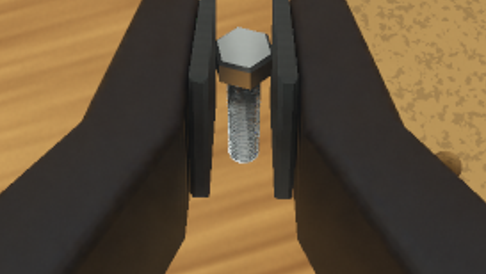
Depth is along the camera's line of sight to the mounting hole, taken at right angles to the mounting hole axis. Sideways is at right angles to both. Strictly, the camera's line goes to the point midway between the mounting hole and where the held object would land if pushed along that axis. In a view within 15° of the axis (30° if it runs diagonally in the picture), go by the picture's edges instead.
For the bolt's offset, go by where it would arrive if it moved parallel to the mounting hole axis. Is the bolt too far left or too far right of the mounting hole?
left

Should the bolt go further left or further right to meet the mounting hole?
right

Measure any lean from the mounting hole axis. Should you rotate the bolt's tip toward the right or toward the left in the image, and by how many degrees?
Toward the left, 6°

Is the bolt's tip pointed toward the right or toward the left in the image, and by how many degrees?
Toward the right, 6°

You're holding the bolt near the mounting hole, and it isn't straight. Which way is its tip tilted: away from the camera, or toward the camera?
toward
